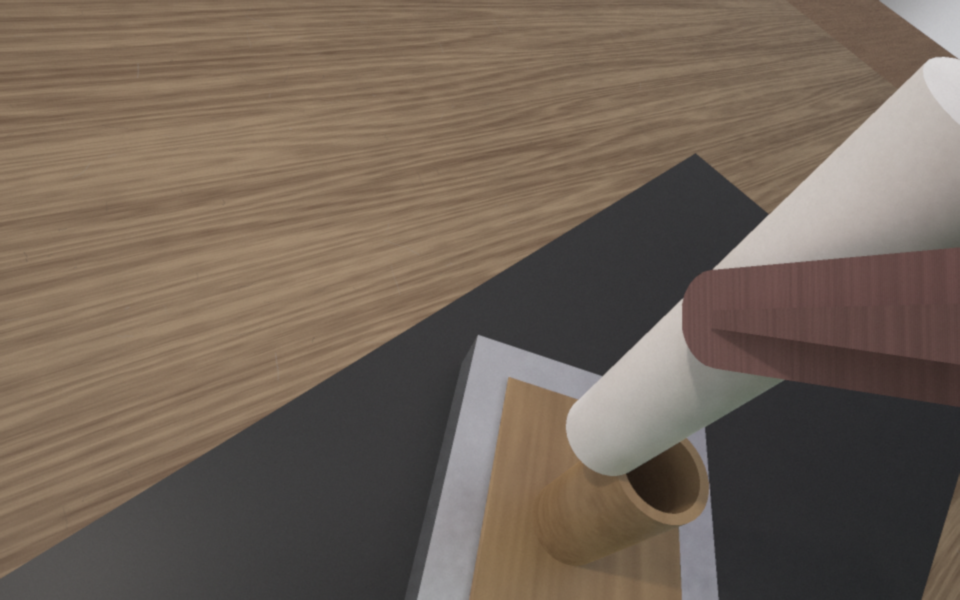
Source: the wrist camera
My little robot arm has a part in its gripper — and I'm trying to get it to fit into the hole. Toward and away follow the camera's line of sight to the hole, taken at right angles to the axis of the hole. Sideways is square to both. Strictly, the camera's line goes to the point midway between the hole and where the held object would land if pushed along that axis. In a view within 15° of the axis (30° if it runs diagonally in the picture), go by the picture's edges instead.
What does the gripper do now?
Swing the part's tail end 3 degrees away from the viewer, pivoting on its tip. Shift the part 17 mm toward the bottom of the picture and 11 mm away from the viewer. Then guide it straight in.
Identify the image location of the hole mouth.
[661, 469]
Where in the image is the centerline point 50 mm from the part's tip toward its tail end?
[704, 357]
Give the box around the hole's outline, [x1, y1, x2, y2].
[623, 428, 699, 513]
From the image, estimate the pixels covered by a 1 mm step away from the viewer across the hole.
2.7
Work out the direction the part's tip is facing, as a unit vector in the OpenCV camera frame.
[-0.25, 0.54, 0.81]
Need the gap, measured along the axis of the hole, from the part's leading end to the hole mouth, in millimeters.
1 mm
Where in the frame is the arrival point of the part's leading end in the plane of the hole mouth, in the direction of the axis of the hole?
[603, 435]
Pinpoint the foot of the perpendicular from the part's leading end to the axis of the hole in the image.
[663, 468]
